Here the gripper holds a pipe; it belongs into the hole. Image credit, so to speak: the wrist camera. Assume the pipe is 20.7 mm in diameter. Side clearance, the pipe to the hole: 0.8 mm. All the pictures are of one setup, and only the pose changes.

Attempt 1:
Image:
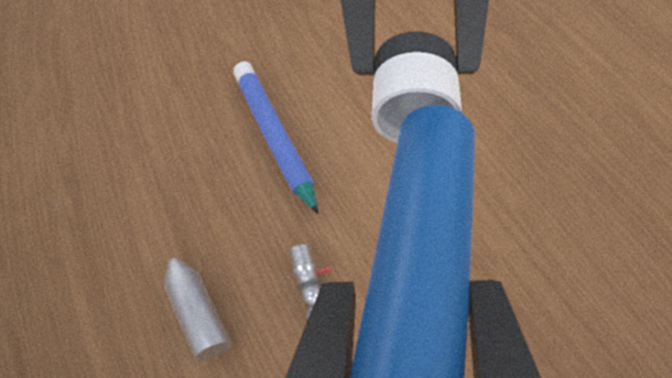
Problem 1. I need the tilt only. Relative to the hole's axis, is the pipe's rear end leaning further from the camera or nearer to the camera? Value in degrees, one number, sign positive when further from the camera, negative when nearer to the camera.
-12

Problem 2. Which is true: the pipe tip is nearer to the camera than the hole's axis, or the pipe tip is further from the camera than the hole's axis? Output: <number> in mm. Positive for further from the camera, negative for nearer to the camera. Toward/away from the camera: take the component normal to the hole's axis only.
1

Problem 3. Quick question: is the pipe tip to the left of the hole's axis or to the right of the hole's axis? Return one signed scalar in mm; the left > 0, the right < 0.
-5

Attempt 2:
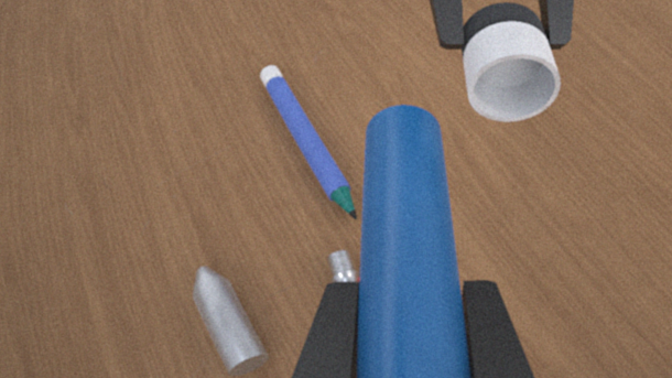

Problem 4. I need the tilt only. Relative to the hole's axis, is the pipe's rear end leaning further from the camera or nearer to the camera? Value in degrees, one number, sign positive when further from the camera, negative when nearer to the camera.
-9

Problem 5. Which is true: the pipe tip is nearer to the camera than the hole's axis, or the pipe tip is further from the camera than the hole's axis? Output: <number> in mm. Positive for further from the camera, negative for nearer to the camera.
8

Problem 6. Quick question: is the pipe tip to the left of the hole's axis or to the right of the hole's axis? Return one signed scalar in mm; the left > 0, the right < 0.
31

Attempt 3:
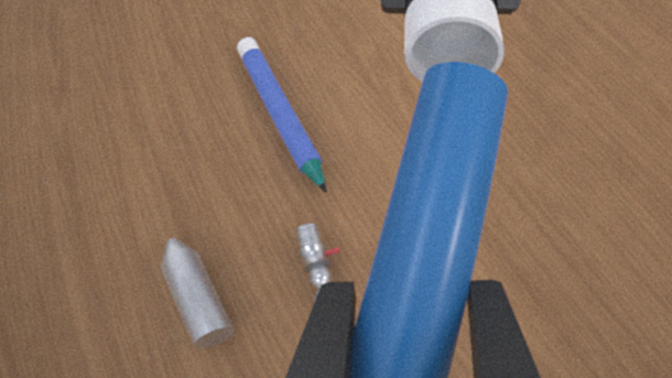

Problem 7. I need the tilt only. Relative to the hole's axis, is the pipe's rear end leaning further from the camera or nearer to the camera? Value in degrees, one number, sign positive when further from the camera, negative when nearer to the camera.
11

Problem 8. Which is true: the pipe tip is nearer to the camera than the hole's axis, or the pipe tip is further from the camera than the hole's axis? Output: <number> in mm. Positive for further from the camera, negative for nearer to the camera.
1

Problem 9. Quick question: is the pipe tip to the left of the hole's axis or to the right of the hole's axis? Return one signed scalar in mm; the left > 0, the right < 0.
-2

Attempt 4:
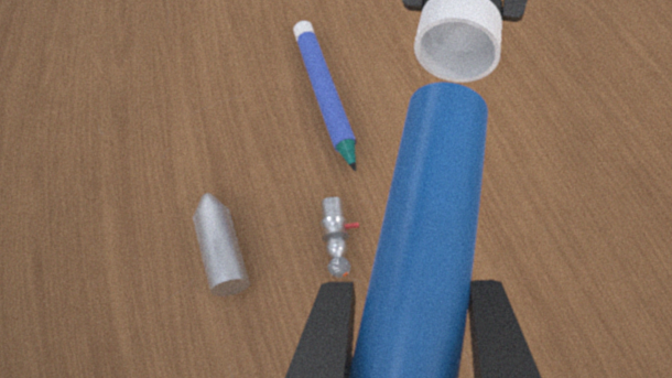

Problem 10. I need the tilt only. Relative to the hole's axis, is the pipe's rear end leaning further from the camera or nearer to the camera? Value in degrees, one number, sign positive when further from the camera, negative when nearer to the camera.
0

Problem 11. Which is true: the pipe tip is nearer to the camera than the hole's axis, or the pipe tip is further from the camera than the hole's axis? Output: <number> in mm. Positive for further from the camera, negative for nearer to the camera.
0

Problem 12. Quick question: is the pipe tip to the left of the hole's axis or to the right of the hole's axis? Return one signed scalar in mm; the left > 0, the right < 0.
0

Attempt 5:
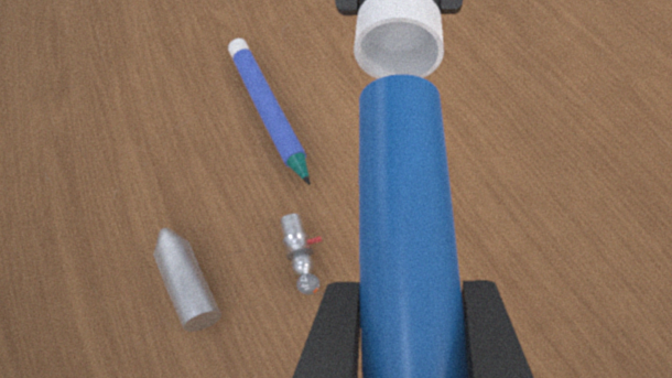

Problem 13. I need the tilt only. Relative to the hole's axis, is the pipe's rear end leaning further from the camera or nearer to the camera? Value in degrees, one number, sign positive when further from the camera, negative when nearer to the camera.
3

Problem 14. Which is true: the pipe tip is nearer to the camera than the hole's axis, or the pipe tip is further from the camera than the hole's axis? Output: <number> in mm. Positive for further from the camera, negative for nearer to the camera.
0

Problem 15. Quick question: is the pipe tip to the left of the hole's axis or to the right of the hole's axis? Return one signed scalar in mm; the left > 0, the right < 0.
0

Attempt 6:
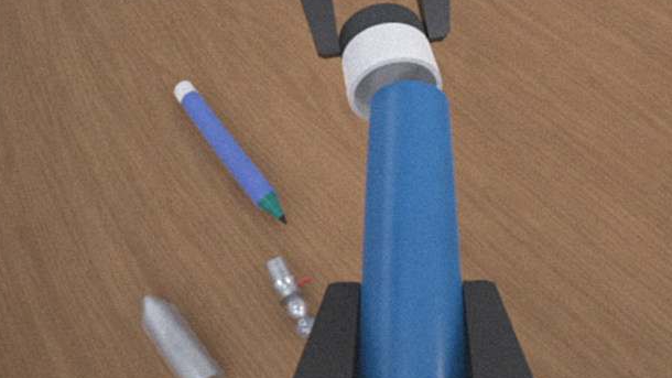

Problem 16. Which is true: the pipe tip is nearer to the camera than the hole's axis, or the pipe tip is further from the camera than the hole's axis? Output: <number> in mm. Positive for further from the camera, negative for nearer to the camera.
2

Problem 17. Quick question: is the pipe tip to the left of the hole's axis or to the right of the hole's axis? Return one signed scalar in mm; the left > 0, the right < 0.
-2

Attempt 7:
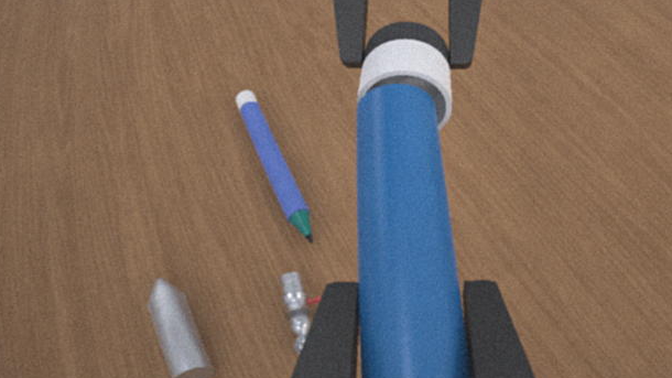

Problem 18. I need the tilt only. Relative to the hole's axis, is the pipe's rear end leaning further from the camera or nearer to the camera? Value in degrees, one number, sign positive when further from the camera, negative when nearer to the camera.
5

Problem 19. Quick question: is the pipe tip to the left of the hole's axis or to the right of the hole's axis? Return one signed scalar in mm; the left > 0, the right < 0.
2
